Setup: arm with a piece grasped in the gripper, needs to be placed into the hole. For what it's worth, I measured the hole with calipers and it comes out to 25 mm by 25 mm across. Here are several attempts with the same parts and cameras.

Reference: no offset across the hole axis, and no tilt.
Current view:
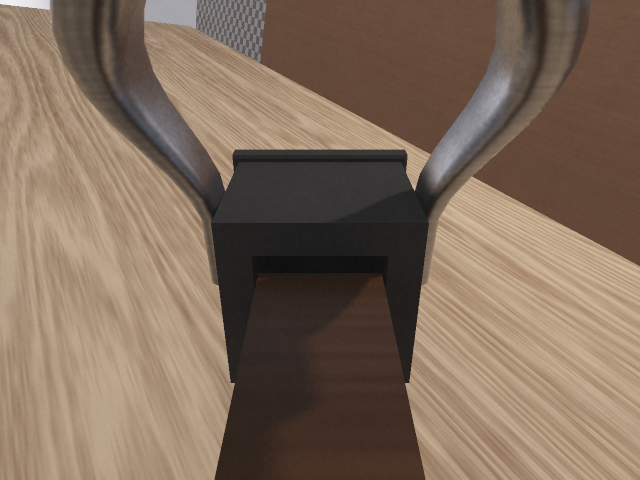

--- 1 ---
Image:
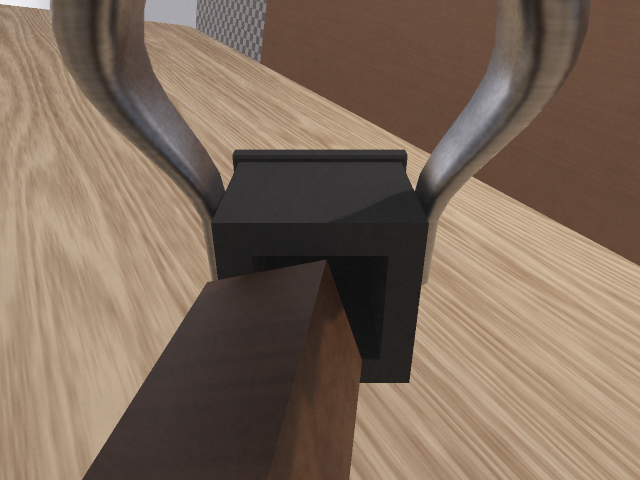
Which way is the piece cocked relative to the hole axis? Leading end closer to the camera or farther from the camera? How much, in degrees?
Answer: closer, 1.6 degrees
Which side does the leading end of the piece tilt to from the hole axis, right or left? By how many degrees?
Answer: right, 8.7 degrees

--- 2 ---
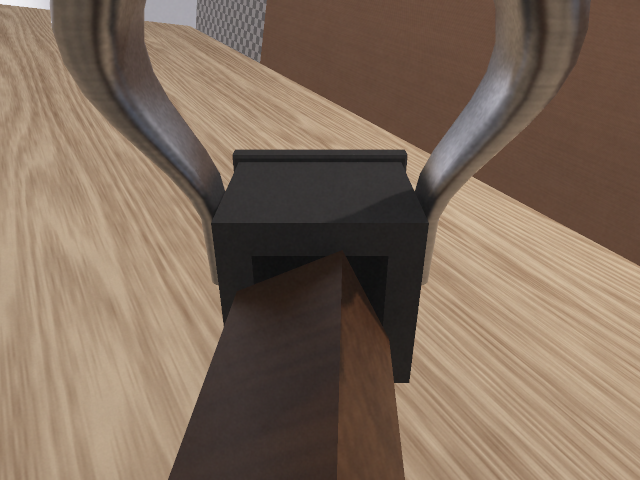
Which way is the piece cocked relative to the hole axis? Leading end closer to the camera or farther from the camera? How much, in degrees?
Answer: farther, 0.2 degrees
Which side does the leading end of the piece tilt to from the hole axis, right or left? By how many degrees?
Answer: right, 3.1 degrees

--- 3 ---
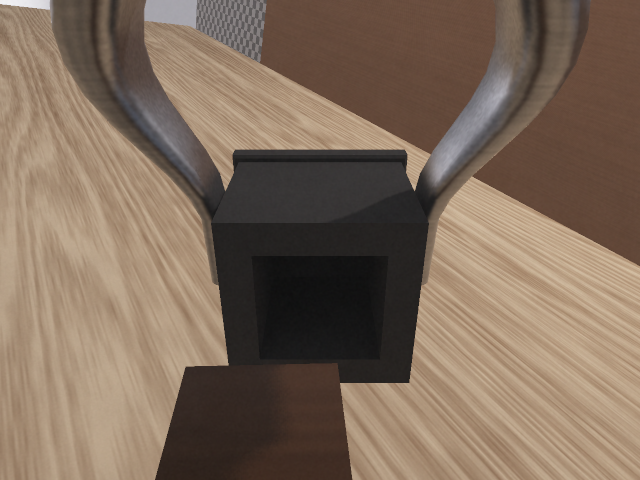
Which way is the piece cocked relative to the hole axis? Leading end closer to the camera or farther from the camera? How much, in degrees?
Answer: farther, 0.4 degrees
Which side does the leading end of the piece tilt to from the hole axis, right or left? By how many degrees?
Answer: left, 3.3 degrees

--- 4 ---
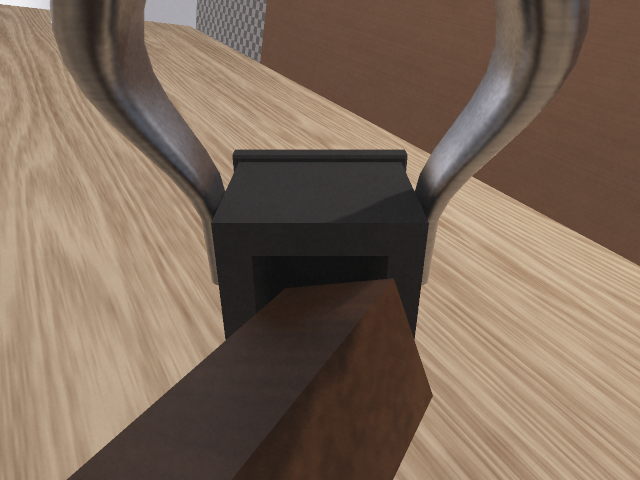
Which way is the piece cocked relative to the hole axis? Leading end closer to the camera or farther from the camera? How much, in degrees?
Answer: farther, 2.6 degrees
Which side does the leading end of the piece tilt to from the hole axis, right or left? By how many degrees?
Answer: right, 29.7 degrees

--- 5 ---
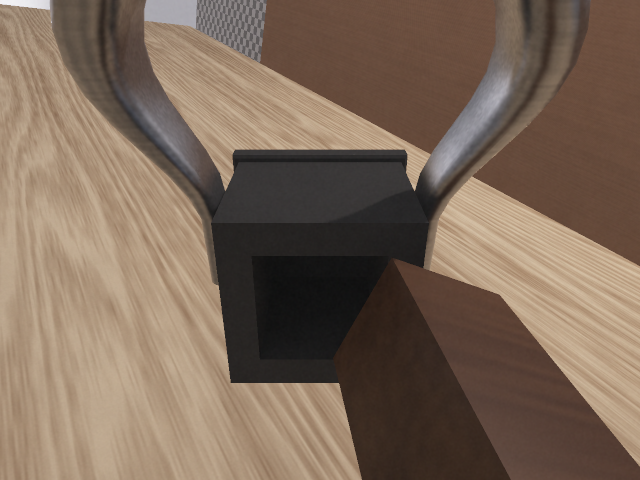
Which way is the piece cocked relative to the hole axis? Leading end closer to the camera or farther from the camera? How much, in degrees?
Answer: closer, 1.5 degrees
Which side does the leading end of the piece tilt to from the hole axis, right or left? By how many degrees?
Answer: left, 8.0 degrees

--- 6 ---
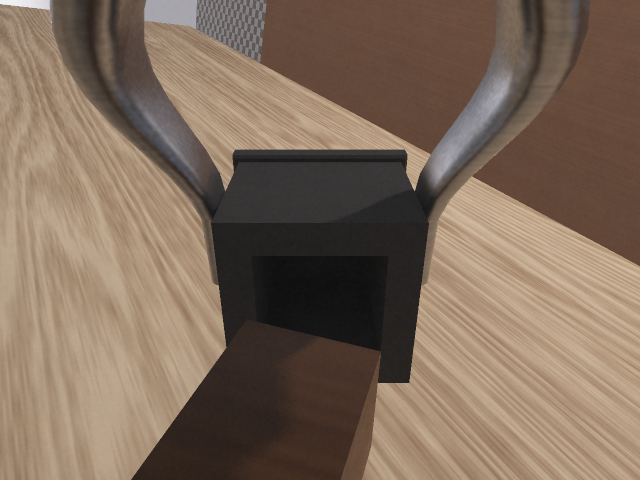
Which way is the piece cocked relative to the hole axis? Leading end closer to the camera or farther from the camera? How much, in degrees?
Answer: closer, 1.9 degrees
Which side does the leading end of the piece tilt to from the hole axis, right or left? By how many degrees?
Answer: right, 18.5 degrees

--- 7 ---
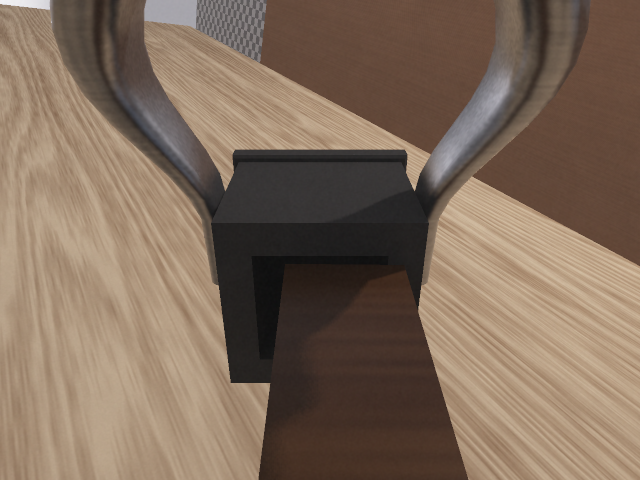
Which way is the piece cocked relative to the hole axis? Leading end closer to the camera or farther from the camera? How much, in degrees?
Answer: 0.0 degrees
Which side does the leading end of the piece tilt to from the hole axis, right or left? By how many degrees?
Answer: 0.0 degrees
